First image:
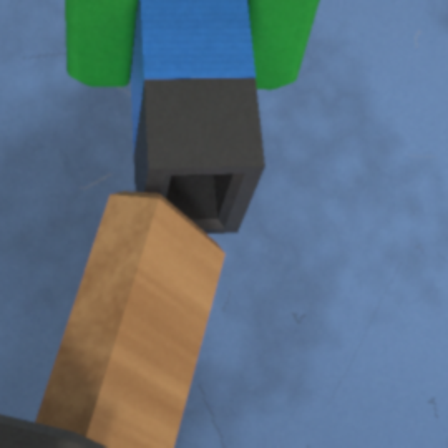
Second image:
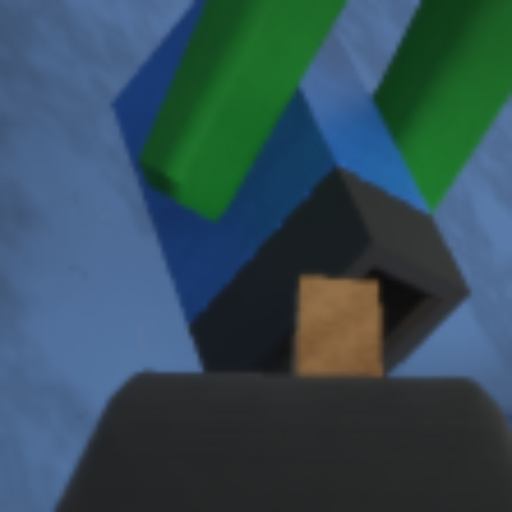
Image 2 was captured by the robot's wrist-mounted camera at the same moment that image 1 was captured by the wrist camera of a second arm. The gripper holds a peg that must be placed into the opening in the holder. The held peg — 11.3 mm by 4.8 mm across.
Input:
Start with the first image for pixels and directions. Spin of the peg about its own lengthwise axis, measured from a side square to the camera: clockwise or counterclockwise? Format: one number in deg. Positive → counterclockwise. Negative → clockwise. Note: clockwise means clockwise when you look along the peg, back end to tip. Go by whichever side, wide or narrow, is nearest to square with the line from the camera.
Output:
36

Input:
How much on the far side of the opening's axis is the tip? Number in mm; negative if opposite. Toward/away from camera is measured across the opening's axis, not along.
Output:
-0.8

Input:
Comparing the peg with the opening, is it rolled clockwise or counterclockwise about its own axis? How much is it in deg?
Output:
35° counterclockwise

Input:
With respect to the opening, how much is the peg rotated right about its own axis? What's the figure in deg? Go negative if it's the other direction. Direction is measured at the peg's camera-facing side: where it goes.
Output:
-35

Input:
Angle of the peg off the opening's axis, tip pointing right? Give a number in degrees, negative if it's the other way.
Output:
19

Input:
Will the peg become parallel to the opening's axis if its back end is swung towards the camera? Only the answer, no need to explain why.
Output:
Yes

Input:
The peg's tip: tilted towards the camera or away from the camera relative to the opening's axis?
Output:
Towards
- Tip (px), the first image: [171, 217]
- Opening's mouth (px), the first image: [196, 203]
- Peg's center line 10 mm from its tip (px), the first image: [135, 337]
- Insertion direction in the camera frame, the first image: [-0.06, -0.84, 0.53]
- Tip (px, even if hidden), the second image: [330, 348]
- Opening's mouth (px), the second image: [343, 350]
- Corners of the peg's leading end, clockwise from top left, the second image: [310, 280], [366, 284], [349, 412], [296, 408]
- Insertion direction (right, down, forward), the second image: [-0.26, -0.70, 0.66]
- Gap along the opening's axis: 1.4 mm
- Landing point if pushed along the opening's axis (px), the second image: [323, 333]
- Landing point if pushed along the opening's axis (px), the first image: [170, 201]

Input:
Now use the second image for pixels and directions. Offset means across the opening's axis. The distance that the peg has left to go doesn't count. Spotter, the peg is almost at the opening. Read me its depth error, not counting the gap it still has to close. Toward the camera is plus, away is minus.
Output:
+2.2 mm

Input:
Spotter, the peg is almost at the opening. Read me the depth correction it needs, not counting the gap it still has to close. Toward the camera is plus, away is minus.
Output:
-2.2 mm
